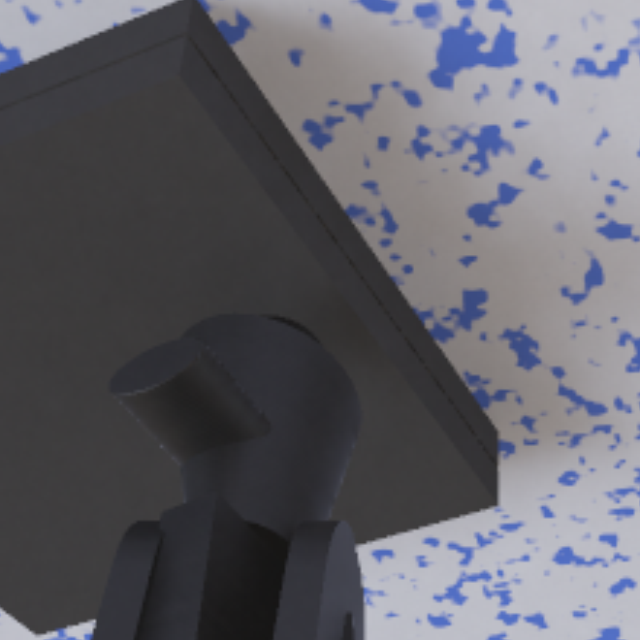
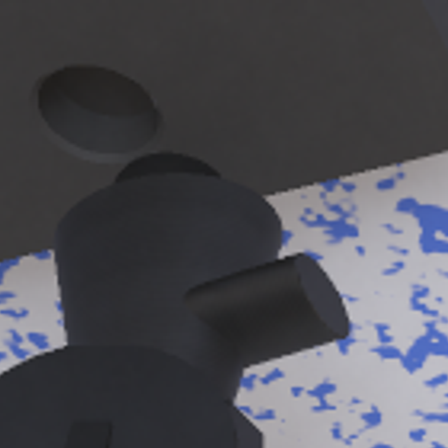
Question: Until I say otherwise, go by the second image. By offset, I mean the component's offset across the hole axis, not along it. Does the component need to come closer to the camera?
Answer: Yes.
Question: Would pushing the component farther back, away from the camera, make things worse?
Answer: Yes
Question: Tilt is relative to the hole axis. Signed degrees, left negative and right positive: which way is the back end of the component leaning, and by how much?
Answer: +5°
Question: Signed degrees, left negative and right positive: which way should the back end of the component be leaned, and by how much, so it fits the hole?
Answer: -5°
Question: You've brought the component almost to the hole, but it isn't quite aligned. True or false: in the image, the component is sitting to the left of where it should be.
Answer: False
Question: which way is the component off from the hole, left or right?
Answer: right
